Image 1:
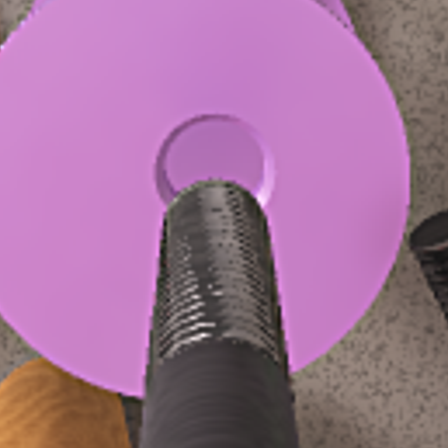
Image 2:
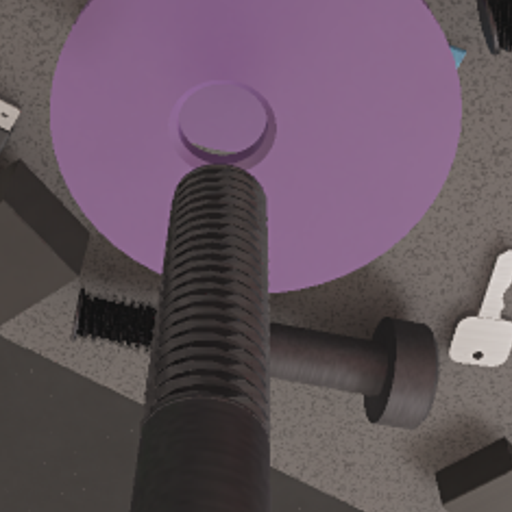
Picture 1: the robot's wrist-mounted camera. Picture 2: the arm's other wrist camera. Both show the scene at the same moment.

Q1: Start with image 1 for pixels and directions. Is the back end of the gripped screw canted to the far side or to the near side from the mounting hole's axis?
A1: near side

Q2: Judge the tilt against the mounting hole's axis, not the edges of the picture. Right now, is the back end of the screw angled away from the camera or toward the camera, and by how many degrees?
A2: Toward the camera, 2.3 degrees
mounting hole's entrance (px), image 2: (222, 128)
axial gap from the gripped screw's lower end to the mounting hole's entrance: 0.032 m
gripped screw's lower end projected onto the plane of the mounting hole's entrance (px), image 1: (213, 169)
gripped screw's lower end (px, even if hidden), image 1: (215, 229)

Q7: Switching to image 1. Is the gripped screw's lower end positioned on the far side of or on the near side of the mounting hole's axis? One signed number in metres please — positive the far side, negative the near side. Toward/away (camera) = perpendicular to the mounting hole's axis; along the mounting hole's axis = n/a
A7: -0.001
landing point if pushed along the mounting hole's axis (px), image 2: (222, 131)
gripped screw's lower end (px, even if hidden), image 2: (219, 201)
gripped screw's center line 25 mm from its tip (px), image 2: (214, 275)
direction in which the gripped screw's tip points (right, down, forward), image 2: [0.07, -0.52, 0.85]

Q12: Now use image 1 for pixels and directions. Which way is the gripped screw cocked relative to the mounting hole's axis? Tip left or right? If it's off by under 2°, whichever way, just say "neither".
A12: neither

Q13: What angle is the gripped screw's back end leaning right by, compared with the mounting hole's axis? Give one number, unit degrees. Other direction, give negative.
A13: -0.1
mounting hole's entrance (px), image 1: (214, 172)
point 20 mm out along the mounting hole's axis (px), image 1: (215, 208)
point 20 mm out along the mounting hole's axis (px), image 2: (220, 170)
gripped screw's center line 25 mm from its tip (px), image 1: (216, 284)

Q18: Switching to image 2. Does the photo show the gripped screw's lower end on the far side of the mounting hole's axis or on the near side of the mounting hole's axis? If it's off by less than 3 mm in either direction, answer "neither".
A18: neither
